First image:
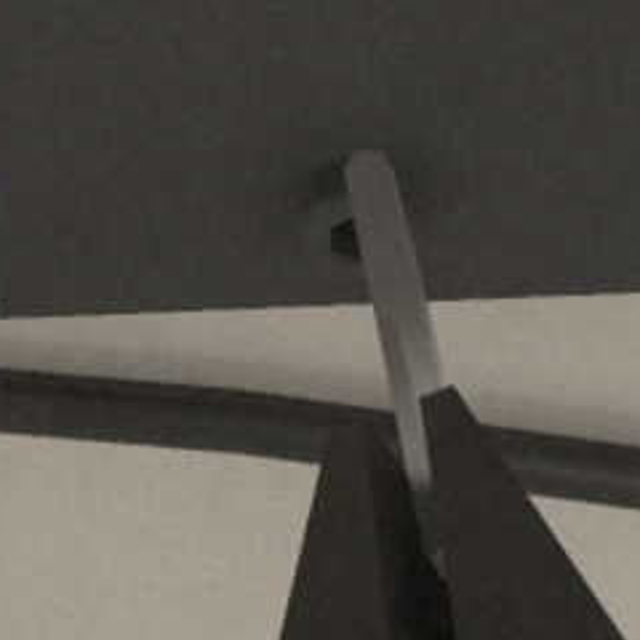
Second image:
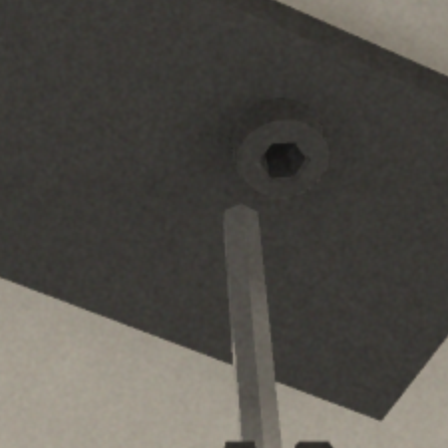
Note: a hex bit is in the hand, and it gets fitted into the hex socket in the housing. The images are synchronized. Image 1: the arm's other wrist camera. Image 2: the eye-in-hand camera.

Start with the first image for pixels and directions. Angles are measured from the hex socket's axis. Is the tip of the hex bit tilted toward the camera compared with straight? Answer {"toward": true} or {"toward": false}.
{"toward": false}
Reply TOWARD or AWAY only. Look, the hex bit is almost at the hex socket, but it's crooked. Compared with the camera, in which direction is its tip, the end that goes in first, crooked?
AWAY
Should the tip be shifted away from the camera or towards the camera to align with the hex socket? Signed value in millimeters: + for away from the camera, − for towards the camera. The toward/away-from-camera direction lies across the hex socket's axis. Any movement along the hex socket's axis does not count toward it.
+6.7
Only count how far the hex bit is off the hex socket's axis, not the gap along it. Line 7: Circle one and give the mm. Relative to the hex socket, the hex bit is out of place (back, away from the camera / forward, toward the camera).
Forward, toward the camera, 6.7 mm
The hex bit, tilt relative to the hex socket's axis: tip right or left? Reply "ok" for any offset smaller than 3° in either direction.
ok
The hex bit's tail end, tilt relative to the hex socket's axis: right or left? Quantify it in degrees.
Right, 2°
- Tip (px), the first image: [367, 168]
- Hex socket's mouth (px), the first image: [357, 241]
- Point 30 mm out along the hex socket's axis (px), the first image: [407, 557]
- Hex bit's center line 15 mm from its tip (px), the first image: [395, 285]
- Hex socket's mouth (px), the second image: [283, 162]
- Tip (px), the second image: [240, 217]
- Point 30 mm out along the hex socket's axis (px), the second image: [343, 379]
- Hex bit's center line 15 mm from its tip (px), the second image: [250, 330]
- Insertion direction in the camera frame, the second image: [0.00, -0.49, 0.87]
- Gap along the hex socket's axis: 0.3 mm
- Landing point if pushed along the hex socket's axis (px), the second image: [239, 215]
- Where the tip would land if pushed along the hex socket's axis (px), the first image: [367, 165]
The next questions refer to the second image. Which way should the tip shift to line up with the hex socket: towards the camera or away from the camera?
Towards
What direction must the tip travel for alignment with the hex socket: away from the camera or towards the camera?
Towards
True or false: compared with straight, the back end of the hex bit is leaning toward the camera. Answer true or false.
false
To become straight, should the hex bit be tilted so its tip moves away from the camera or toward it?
It should be tilted so its tip moves away from the camera.
